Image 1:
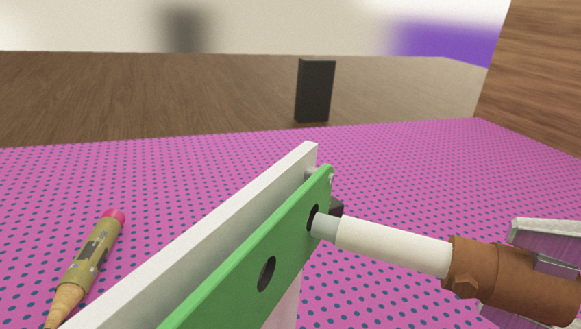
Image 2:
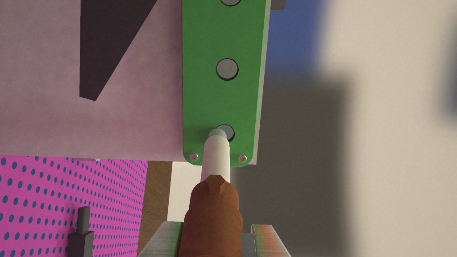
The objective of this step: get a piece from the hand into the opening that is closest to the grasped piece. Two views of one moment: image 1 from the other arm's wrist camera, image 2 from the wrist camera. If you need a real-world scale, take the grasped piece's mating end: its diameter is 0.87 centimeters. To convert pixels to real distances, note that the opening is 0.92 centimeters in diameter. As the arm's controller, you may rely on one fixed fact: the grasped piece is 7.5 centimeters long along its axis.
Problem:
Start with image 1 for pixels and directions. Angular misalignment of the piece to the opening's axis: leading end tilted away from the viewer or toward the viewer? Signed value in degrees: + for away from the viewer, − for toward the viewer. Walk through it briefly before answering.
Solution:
If it were straight, the piece would be seen about 75° from end-on
It's seen about 79° from end-on
Its rear end leans 79 - 75 = 4° away from the viewer, so its leading end points toward the viewer
Final answer: -4
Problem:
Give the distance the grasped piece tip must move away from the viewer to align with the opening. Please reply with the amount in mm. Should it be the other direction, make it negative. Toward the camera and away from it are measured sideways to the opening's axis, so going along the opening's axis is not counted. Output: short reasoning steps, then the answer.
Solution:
Image 1: leading end at (314, 224), opening at (312, 217)
Image 2: leading end at (217, 136), opening at (224, 134)
Let g be the gap along the axis, d the offset away from image 1's camera, and s the offset downward in image 1
s ≈ 2.0 mm
In image 1 it looks 1.3 mm out along the axis: 0.96 g + 0.27 d = 1.3
In image 2 it looks -3.2 mm across the axis (right is positive): -0.62 d - 0.79 s = -3.2
Solving: g = 0.6 mm, d = 2.6 mm
Final answer: -2.6
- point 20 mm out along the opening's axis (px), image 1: (369, 237)
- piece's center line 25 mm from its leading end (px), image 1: (387, 244)
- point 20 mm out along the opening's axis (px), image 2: (223, 153)
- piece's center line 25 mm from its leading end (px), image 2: (216, 167)
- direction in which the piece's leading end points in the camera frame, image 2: [-0.01, -0.47, 0.88]
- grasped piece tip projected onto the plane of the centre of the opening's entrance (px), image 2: (217, 135)
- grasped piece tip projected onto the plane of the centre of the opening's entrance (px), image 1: (312, 223)
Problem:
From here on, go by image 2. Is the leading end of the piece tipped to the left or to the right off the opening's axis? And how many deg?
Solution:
1° left
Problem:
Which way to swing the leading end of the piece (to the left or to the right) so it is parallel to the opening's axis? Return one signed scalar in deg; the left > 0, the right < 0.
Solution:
-1
